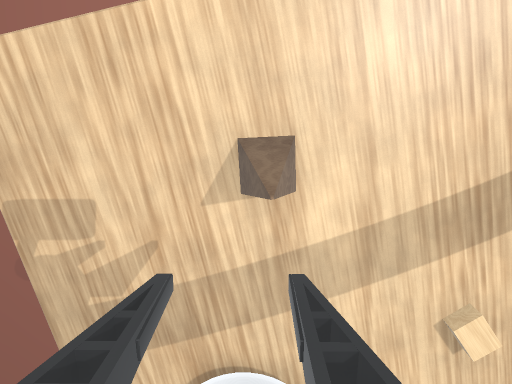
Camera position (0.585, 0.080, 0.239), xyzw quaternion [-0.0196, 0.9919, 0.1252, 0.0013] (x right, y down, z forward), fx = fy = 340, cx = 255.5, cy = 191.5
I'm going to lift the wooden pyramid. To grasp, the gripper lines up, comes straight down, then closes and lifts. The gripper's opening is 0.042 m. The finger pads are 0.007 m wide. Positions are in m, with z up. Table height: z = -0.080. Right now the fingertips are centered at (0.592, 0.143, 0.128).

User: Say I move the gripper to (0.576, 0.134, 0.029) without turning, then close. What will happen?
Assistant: It's held firmly, and lifts cleanly.
